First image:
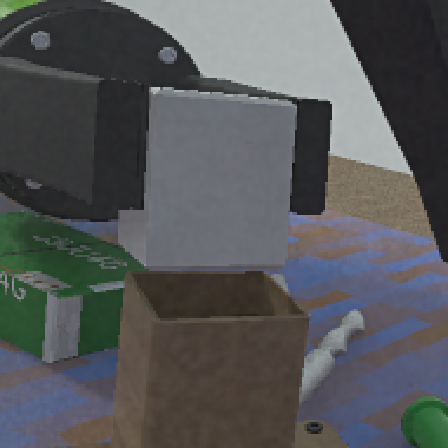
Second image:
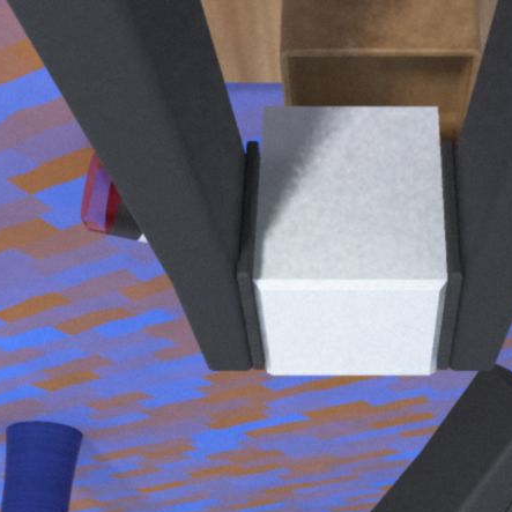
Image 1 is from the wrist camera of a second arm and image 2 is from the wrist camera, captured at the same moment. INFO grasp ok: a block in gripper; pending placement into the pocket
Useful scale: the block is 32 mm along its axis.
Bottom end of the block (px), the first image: (199, 258)
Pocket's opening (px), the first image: (216, 293)
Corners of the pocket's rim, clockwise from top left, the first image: (130, 272), (262, 271), (305, 314), (160, 319)
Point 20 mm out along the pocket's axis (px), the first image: (226, 196)
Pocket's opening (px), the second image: (378, 112)
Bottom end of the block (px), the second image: (351, 158)
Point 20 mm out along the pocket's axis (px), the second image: (380, 222)
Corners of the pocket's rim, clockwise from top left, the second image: (287, 56), (474, 55), (457, 160), (296, 160)
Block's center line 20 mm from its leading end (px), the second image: (350, 264)
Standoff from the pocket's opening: 7.7 mm
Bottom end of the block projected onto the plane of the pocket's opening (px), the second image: (351, 117)
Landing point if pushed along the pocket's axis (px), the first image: (195, 296)

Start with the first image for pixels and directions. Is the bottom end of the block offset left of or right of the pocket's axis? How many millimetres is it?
3.8 mm left

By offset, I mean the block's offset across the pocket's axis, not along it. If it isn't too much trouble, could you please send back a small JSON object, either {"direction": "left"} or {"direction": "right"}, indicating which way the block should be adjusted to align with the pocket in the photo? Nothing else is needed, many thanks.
{"direction": "right"}

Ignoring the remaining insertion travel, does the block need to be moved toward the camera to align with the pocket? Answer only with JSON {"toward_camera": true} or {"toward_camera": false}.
{"toward_camera": false}

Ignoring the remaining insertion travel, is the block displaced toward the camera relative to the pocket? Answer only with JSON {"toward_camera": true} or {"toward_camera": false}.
{"toward_camera": true}

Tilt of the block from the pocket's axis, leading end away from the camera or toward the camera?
Toward

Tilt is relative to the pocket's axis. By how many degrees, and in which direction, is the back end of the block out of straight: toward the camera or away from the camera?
6.3°, away from the camera

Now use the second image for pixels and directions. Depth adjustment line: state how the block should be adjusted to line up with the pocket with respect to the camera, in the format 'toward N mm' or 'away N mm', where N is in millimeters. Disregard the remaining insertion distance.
toward 1.4 mm

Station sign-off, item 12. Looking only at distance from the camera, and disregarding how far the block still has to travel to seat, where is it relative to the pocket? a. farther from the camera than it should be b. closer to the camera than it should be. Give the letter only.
a

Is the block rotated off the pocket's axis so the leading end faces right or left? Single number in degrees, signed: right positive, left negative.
+0.2
